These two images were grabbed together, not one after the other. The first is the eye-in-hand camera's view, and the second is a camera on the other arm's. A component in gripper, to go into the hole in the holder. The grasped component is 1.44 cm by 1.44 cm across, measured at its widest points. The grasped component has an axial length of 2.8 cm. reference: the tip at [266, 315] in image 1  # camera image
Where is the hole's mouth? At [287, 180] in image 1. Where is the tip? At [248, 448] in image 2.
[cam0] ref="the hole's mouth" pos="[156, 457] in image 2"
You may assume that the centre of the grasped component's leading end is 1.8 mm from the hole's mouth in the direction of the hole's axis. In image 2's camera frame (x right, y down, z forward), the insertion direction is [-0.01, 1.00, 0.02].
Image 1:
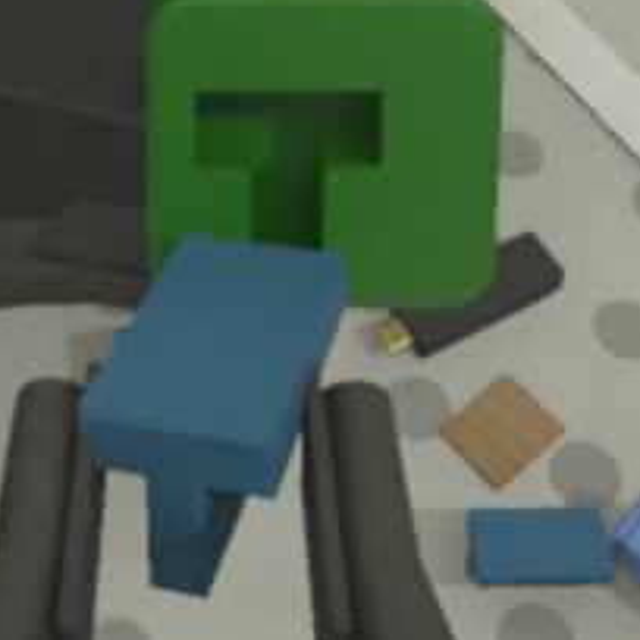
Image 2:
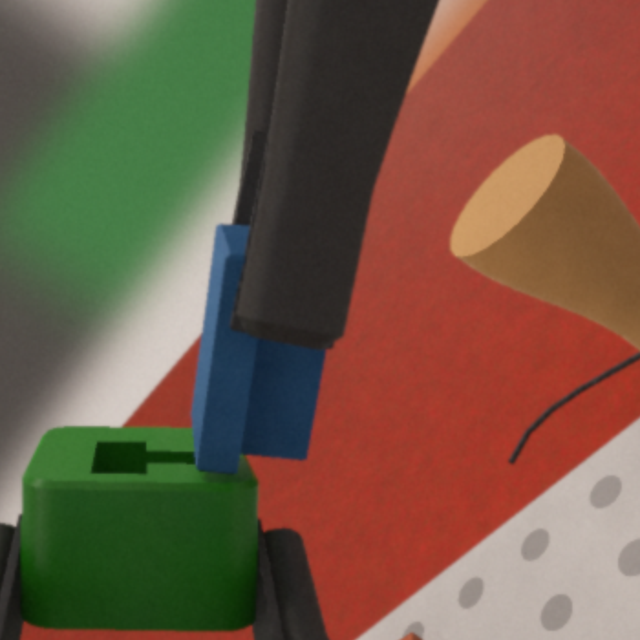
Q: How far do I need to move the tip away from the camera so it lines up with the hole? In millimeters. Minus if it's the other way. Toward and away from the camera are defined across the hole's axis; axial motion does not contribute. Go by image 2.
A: 0.9
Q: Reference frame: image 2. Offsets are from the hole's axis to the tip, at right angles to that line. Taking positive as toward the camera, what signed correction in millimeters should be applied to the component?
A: -0.9 mm
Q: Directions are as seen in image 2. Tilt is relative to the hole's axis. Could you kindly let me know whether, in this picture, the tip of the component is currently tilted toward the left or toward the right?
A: The tip is tilted toward the left.
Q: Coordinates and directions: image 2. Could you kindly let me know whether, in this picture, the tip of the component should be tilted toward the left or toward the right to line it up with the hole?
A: The tip should be tilted toward the right.
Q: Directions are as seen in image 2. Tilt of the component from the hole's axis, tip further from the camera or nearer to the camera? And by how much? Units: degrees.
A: Further, 16 deg
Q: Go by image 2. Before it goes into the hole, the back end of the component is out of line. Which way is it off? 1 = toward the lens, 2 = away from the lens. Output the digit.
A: 1
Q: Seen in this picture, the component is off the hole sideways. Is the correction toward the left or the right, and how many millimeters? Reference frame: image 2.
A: Toward the left, 12.0 mm
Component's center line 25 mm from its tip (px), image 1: [186, 487]
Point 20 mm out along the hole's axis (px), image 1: [303, 275]
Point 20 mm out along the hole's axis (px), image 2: [158, 306]
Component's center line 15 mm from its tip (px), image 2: [264, 342]
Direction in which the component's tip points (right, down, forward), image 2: [-0.10, 0.95, 0.30]
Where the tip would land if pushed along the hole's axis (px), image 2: [247, 462]
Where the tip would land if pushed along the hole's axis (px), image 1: [265, 306]
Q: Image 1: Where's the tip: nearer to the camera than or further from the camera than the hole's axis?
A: Further
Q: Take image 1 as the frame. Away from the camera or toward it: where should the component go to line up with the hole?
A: Toward it
